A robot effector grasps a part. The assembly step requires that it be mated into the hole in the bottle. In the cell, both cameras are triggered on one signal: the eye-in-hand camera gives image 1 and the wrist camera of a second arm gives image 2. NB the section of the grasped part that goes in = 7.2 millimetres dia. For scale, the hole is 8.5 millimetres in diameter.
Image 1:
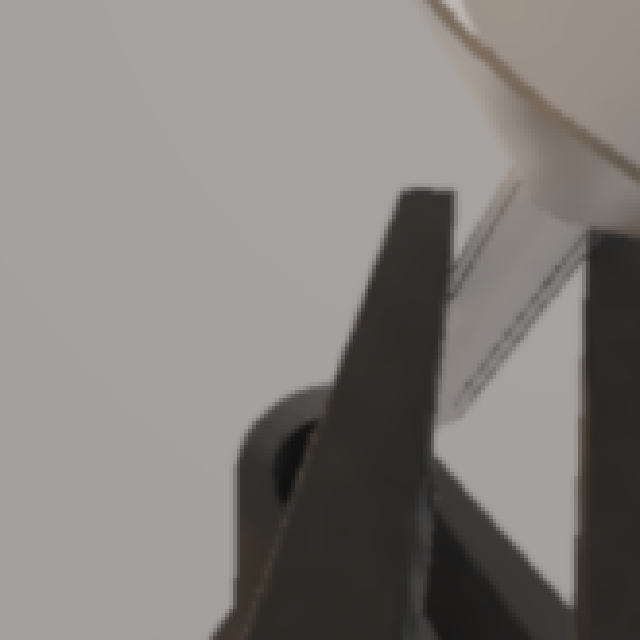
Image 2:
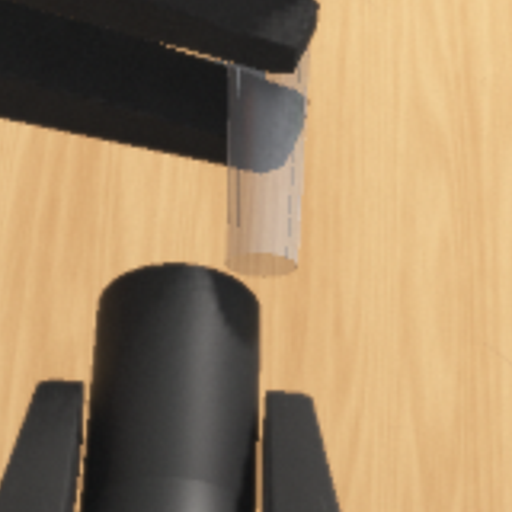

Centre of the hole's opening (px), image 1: (337, 471)
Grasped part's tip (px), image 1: (430, 388)
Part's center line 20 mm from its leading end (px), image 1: (537, 230)
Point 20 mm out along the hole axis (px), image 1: (348, 300)
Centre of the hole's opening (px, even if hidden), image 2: (179, 311)
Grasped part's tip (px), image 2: (261, 265)
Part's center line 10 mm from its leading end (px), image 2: (265, 150)
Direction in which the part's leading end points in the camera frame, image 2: [-0.04, 0.90, -0.43]
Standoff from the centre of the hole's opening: 1 mm
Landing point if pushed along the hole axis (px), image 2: (261, 275)
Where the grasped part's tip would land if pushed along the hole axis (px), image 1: (429, 396)

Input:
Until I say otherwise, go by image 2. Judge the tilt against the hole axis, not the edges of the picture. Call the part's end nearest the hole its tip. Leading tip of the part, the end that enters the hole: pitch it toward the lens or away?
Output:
Toward the lens

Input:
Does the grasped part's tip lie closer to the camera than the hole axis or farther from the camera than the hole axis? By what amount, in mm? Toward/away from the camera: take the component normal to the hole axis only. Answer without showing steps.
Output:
5 mm closer

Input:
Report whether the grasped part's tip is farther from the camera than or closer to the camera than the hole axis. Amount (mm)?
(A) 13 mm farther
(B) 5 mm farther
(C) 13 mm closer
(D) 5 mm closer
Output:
D
